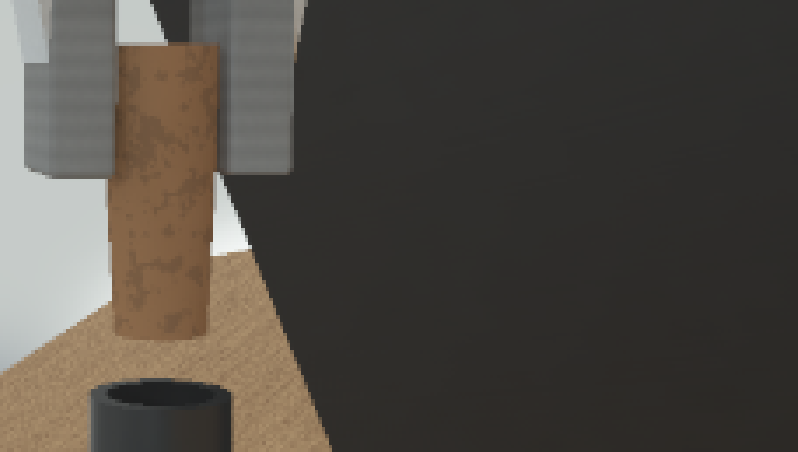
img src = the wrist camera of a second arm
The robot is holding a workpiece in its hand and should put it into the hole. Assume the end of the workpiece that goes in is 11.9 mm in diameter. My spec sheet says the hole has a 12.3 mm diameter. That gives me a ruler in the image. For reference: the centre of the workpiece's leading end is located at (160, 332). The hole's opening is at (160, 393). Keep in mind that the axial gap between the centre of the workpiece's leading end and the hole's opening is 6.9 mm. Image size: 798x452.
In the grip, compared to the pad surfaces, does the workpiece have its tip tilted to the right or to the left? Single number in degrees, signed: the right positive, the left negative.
0
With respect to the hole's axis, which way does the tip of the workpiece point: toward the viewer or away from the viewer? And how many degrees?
0 degrees
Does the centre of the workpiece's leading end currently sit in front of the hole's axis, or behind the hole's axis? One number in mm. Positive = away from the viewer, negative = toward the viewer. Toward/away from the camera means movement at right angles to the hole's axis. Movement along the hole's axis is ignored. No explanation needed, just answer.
0
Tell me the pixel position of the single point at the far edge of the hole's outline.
(161, 382)
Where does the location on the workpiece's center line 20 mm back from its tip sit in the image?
(161, 151)
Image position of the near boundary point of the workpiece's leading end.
(160, 340)
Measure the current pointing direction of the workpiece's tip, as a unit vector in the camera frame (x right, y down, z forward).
[0.00, 1.00, 0.09]
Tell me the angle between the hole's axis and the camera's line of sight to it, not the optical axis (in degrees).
77
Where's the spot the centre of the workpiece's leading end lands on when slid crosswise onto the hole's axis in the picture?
(161, 332)
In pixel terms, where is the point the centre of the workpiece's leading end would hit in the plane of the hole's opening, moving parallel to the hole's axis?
(160, 393)
